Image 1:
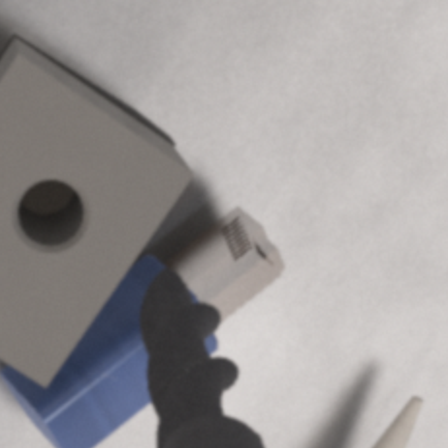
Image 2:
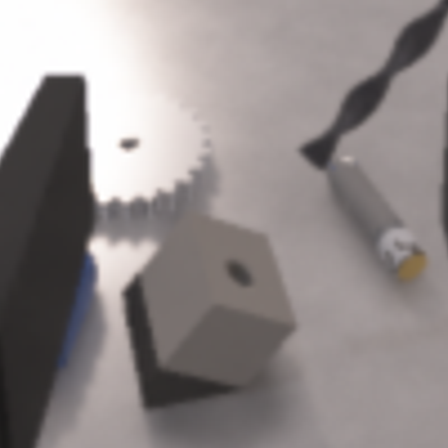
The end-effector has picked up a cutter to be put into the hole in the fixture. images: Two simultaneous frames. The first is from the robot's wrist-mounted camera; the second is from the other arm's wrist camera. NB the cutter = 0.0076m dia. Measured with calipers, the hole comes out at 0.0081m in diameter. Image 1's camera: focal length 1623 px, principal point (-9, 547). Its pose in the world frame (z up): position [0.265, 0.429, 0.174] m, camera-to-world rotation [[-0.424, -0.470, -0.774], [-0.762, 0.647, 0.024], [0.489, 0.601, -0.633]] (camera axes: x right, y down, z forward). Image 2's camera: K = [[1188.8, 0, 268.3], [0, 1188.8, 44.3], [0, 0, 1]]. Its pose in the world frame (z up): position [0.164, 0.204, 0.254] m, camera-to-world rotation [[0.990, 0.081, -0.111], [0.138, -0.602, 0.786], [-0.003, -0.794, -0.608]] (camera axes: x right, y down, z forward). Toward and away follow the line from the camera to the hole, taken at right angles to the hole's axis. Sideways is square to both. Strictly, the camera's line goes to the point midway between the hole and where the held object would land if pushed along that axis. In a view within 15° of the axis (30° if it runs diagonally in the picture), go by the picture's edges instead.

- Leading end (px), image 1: (176, 304)
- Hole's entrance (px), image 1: (50, 214)
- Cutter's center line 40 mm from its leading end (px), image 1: (203, 424)
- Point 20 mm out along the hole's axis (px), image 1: (57, 247)
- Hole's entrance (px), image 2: (241, 273)
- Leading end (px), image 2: (310, 160)
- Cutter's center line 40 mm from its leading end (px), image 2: (422, 32)
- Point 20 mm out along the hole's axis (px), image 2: (287, 219)
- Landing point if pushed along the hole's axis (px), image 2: (213, 277)
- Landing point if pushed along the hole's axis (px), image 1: (140, 225)
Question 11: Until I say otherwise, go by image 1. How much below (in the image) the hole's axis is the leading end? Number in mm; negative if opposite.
+1.4
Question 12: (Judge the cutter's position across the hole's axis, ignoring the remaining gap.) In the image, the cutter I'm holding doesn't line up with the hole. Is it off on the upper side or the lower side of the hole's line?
lower
